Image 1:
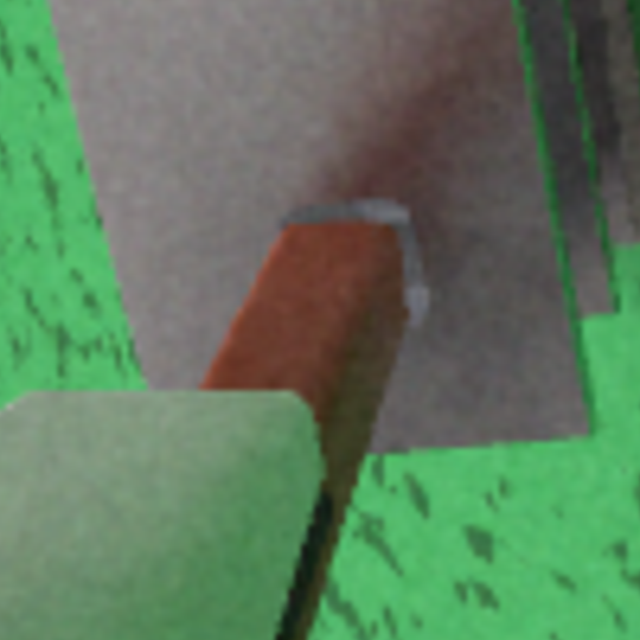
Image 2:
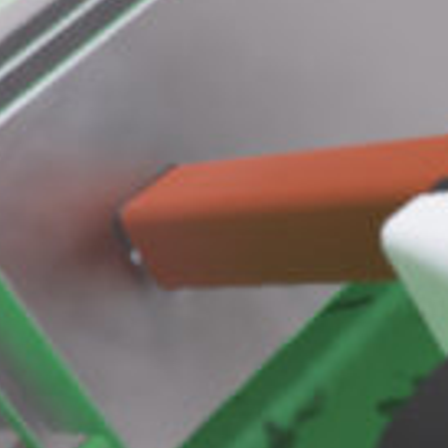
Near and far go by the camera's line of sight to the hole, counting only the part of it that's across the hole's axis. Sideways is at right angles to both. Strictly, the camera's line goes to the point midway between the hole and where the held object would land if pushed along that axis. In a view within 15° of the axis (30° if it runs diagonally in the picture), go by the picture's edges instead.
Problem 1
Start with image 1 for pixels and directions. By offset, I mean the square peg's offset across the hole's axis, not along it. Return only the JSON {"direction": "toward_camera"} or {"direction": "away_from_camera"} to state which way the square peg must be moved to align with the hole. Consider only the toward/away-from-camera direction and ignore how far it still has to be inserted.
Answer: {"direction": "toward_camera"}
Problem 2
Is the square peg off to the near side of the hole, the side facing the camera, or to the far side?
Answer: far
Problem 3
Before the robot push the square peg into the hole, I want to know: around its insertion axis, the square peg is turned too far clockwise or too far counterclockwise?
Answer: Too far clockwise
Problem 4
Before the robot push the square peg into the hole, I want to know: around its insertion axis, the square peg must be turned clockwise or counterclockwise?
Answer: Counterclockwise
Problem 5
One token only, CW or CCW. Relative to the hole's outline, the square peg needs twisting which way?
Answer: CCW
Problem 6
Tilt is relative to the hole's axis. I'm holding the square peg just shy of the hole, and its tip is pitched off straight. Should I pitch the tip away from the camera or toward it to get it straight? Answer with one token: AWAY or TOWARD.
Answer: TOWARD
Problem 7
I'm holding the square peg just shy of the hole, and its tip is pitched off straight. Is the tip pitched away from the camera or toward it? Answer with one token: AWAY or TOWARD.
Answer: AWAY
